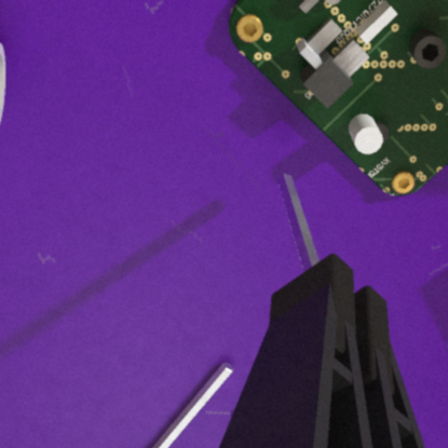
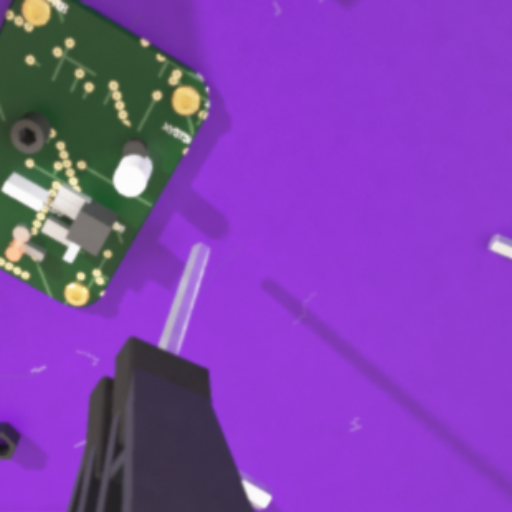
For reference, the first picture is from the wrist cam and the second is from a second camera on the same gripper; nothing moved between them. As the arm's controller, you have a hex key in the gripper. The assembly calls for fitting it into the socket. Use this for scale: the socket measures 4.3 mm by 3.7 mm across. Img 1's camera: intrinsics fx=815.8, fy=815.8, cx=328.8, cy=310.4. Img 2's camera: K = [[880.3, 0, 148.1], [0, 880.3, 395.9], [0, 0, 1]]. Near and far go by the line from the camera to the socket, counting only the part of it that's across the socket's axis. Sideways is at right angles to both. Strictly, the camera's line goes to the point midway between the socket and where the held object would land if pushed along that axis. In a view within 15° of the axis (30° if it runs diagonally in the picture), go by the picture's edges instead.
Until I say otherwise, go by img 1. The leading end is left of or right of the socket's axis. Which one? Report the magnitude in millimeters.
43.2 mm left
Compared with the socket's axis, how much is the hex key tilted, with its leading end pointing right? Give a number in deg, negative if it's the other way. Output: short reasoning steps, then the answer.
Leading end at [285, 180]
30 mm back along its center line: [303, 238]
If it were straight, that would be at [300, 240]
The difference has a component of 3.1 px right
At about 4.74 px/mm, that's 3.1 / 4.74 = 0.7 mm
Its tail end leans asin(0.7 / 30) = 1° that way, so its leading end points left
Final answer: -1
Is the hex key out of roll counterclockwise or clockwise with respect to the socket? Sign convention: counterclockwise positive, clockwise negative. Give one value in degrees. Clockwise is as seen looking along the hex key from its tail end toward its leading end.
-2
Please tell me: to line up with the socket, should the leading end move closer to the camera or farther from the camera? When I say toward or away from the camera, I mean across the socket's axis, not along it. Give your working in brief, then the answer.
Img 1: leading end at [285, 180], socket at [430, 52]
Img 2: leading end at [200, 250], socket at [27, 136]
Let g be the gap along the axis, d the offset away from img 1's camera, and s the offset to the right in img 1
s ≈ -43.2 mm
In img 1 it looks -1.9 mm out along the axis: 0.38 g + 0.89 d + 0.27 s = -1.9
In img 2 it looks -7.3 mm out along the axis: 0.43 g - 0.9 d - 0.04 s = -7.3
Solving: g = 1.0 mm, d = 10.5 mm
Final answer: Closer
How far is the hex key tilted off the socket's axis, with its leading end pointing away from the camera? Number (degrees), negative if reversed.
0
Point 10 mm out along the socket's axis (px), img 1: [441, 65]
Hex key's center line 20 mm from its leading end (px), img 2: [187, 291]
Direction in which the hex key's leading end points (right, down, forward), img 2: [0.19, -0.56, 0.81]
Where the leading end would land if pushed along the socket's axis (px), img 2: [201, 248]
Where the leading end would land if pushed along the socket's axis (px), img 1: [284, 178]
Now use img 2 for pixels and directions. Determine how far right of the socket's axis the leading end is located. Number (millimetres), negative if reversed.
44.3
